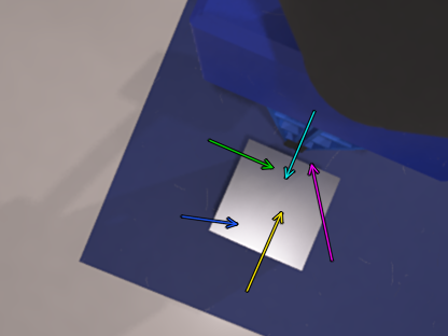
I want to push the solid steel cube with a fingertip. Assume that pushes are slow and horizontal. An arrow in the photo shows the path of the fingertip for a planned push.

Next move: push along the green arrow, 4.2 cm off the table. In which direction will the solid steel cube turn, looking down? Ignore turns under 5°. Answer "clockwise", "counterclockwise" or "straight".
clockwise

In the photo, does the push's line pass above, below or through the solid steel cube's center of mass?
Above it

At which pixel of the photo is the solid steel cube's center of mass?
(270, 204)

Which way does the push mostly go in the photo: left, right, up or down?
right
